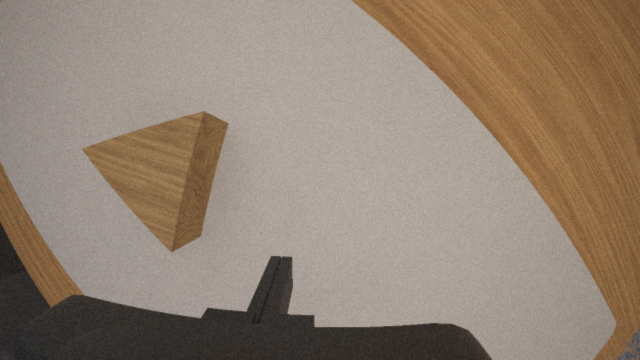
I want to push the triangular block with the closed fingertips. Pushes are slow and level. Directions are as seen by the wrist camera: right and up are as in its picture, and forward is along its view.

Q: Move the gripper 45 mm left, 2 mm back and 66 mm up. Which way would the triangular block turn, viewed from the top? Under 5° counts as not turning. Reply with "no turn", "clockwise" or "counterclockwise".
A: counterclockwise

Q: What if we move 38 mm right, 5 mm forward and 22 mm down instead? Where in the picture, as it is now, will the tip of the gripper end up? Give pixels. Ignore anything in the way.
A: (363, 309)
